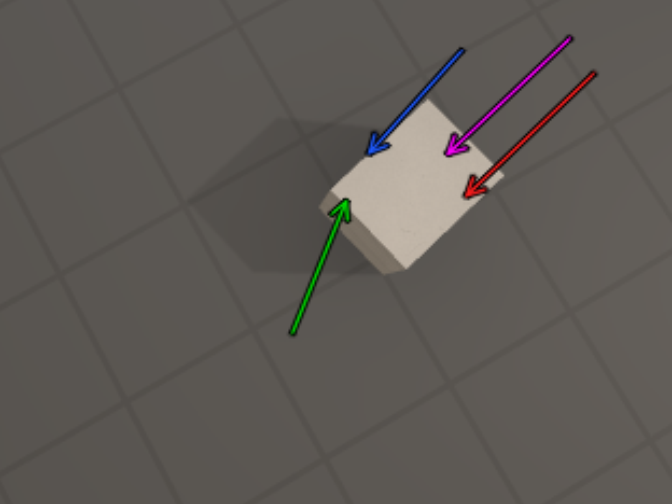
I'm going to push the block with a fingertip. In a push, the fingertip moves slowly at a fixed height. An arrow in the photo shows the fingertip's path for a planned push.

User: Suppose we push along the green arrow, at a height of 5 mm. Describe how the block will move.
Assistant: It slides, and turns clockwise by about 45° (seen from above).
